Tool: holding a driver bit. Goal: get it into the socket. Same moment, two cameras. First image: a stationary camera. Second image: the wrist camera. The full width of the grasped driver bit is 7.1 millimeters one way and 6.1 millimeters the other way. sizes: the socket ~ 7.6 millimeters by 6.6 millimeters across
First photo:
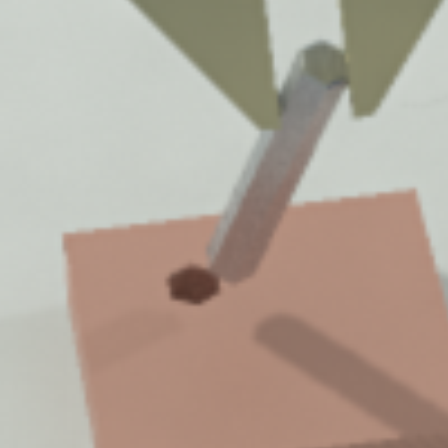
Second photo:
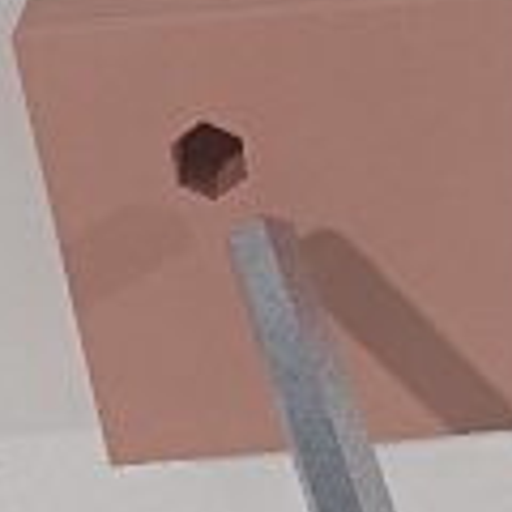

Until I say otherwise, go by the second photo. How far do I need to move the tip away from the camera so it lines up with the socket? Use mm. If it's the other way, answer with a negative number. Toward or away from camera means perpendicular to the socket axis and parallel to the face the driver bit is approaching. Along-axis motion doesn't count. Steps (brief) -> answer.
The second photo: tip at (260, 239), socket at (209, 162)
The first photo: tip at (229, 262), socket at (194, 284)
Let g be the gap along the axis, d the offset away from the second photo's camera, and s the offset to the right in the second photo
s ≈ 4.9 mm
In the second photo it looks 6.1 mm out along the axis: 0.37 g + 0.93 d - 0.04 s = 6.1
In the first photo it looks 2.5 mm out along the axis: 0.72 g - 0.7 d - 0.04 s = 2.5
Solving: g = 7.4 mm, d = 3.8 mm
=> -3.8
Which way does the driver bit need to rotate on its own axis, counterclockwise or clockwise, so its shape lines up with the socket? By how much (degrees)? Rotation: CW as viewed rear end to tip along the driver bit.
counterclockwise, 4°
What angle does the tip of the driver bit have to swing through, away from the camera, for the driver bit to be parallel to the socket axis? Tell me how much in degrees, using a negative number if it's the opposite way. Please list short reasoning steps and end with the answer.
Tip at (260, 239)
30 mm back along its center line: (345, 494)
If it were straight, that would be at (259, 407)
The difference has a component of 98.0 px farther from the camera
At about 10.77 px/mm, that's 98.0 / 10.77 = 9.1 mm
Its rear end leans asin(9.1 / 30) = 18° that way, so its tip points closer to the camera
=> 18
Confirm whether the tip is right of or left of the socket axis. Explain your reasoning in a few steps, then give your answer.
Tip at (260, 239), socket at (209, 162)
Gap along the axis ≈ 7.5 mm
Pushed straight in, it lands at (260, 205)
Its miss has a component of 52.4 px right
Scale that way ≈ 10.62 px/mm
Offset = 52.4 / 10.62 = 4.9 mm
=> right
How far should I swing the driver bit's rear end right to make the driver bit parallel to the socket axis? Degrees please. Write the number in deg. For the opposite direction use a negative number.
-15
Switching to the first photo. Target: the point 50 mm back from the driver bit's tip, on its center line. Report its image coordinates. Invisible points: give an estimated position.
(319, 73)
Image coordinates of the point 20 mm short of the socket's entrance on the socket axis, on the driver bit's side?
(188, 171)
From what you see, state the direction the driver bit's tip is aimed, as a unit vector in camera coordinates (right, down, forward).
[-0.23, 0.47, 0.85]
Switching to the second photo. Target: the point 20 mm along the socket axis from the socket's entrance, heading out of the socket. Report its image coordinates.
(202, 255)
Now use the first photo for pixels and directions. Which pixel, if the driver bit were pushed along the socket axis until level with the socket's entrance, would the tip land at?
(231, 304)
